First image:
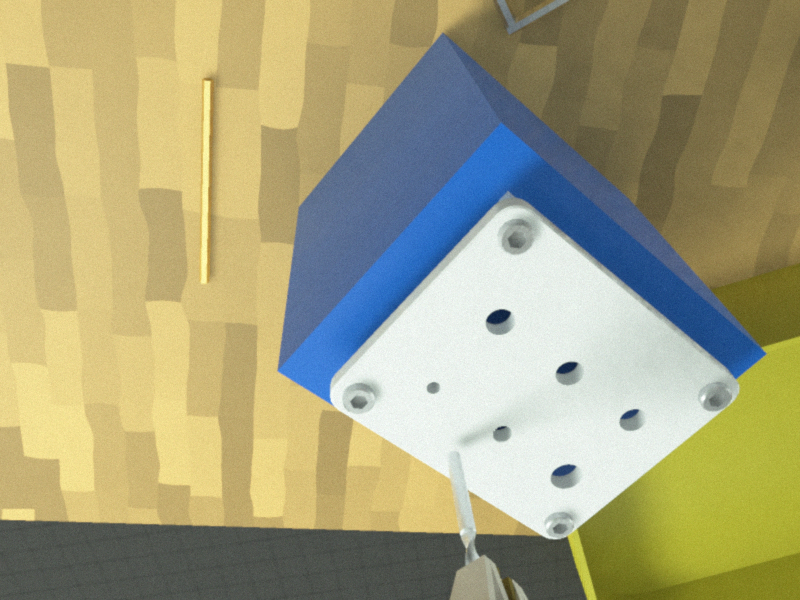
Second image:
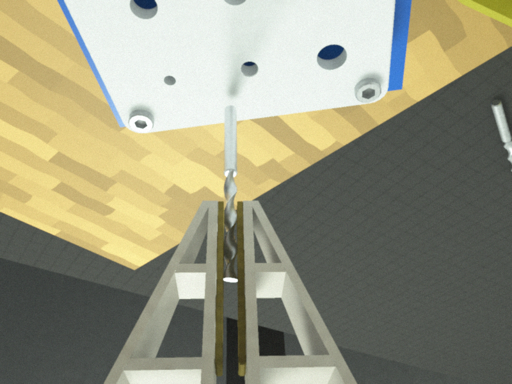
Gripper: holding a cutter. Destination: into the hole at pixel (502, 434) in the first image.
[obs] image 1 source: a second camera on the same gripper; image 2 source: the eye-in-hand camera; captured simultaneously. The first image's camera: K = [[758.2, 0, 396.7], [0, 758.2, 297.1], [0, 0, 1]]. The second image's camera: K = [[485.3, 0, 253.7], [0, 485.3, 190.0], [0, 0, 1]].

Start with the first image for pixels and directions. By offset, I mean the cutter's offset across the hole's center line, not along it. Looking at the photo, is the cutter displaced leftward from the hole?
Yes
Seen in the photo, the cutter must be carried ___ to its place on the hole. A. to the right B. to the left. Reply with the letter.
A
